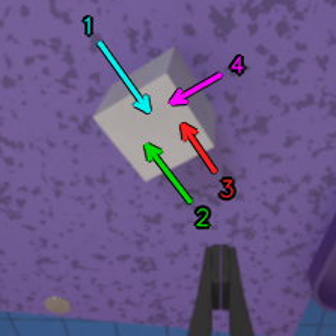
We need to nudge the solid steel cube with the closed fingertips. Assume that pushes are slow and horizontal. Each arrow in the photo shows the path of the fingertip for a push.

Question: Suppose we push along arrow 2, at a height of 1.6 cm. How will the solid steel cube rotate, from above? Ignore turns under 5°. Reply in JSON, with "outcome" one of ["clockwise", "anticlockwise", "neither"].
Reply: {"outcome": "clockwise"}
